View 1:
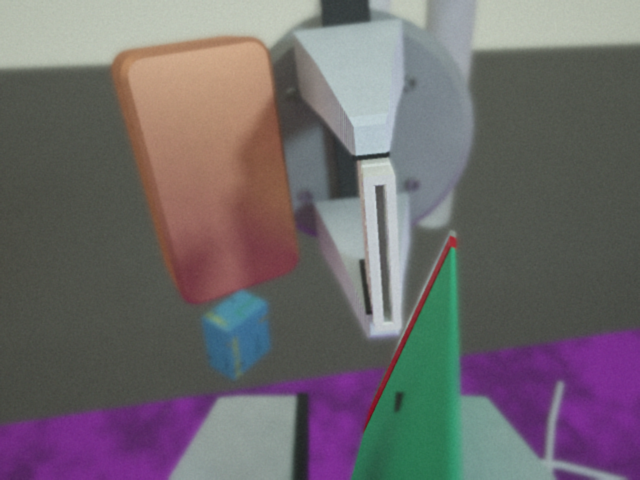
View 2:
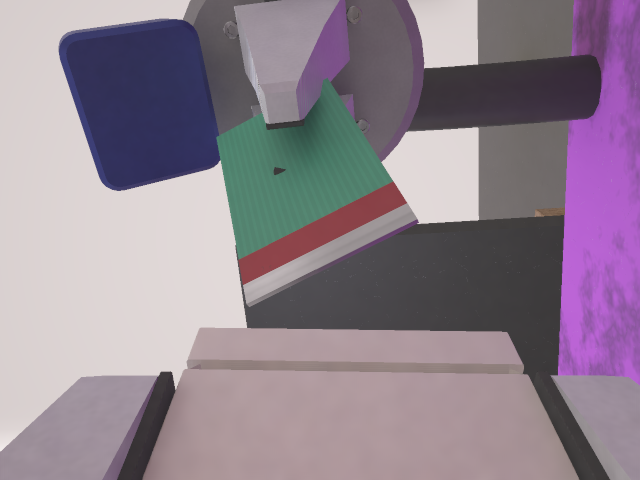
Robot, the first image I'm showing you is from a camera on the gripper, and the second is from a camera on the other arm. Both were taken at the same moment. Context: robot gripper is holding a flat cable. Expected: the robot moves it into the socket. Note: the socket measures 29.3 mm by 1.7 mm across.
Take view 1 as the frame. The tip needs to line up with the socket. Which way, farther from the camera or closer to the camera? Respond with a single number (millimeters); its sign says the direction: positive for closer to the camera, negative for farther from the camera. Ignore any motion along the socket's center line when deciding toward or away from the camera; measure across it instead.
-2
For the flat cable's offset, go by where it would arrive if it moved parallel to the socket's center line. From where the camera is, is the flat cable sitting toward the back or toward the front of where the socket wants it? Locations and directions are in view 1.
front
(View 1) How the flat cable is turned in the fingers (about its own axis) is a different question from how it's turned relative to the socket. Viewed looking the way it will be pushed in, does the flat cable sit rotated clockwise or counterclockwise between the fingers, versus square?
clockwise
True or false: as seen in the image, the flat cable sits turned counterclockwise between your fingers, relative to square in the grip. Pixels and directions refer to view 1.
False
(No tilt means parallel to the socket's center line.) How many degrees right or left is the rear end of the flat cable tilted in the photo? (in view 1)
10° left.
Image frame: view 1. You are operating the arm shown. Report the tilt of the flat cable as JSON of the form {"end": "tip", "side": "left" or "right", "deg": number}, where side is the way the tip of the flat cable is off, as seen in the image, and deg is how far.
{"end": "tip", "side": "right", "deg": 10}
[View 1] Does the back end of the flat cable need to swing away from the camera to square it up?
Yes
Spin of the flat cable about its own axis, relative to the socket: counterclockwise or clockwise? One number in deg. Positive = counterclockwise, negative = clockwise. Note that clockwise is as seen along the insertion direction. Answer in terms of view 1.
-25
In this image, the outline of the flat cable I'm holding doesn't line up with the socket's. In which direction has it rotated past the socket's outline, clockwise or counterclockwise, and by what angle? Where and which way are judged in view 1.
Clockwise, 25°.
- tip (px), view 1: (412, 318)
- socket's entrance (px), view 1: (384, 259)
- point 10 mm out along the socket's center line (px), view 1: (390, 289)
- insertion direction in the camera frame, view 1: [0.00, -0.46, 0.89]
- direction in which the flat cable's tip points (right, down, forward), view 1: [0.25, -0.22, 0.94]
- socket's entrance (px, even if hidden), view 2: (351, 349)
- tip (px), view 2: (331, 263)
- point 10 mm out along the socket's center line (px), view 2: (349, 297)
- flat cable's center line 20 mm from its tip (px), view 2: (302, 188)
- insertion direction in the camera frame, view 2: [-0.02, 0.46, -0.89]
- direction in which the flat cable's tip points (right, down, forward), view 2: [0.24, 0.63, -0.74]
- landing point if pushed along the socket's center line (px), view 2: (331, 362)
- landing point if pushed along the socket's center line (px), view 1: (393, 248)
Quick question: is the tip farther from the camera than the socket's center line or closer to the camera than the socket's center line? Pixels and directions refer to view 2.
farther
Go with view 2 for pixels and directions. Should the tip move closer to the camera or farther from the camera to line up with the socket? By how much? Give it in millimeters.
2 mm closer
